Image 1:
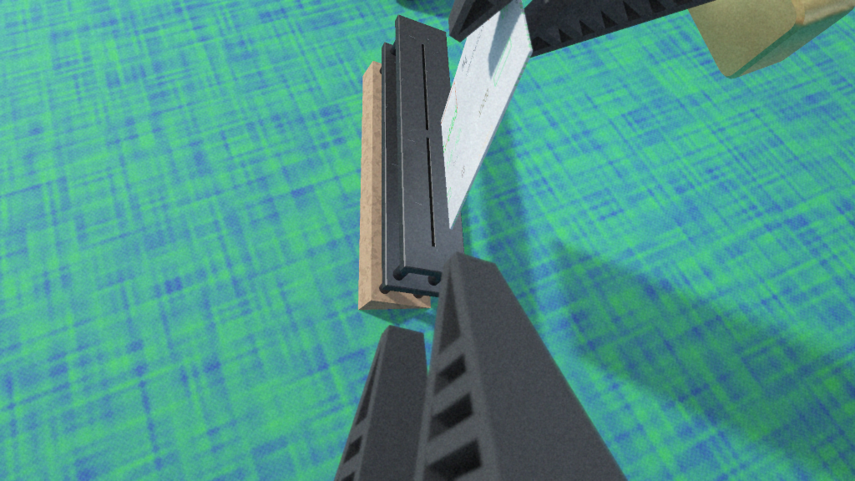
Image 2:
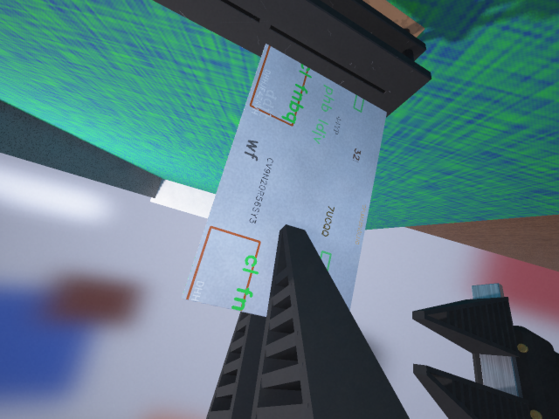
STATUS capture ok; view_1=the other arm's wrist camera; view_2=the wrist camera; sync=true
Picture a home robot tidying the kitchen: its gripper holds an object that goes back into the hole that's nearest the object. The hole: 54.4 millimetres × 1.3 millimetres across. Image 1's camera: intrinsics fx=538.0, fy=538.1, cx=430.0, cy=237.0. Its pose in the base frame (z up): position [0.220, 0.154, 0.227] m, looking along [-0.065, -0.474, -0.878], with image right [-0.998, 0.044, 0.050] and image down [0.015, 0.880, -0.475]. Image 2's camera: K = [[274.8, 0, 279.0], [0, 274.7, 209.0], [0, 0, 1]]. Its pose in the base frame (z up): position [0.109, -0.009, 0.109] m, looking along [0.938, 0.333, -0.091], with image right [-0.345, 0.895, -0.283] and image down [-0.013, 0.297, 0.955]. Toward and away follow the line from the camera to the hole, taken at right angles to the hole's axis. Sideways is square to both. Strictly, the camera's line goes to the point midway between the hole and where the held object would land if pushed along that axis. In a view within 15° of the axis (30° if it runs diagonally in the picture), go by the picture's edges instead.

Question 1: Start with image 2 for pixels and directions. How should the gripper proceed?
Tilt the object's back end 9° right and 12° closer to the camera, pivoting on its tip. Move the object 1.2 mm farther from the camera. Then push it straight in.
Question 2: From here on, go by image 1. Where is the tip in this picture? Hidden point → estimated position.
(446, 172)
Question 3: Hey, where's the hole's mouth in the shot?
(430, 188)
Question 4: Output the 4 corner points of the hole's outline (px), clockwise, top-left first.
(426, 139), (429, 139), (435, 244), (432, 243)
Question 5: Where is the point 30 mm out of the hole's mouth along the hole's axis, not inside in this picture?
(465, 148)
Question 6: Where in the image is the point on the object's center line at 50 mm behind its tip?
(480, 80)
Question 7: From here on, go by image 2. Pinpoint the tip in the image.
(331, 81)
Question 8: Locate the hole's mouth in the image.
(332, 62)
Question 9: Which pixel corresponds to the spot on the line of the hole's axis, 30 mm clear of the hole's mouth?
(329, 117)
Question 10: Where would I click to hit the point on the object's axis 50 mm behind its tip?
(299, 206)
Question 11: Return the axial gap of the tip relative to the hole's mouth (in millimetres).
12.5 mm
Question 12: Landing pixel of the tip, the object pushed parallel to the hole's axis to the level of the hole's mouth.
(332, 59)
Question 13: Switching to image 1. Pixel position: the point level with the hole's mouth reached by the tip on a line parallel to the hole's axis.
(432, 188)
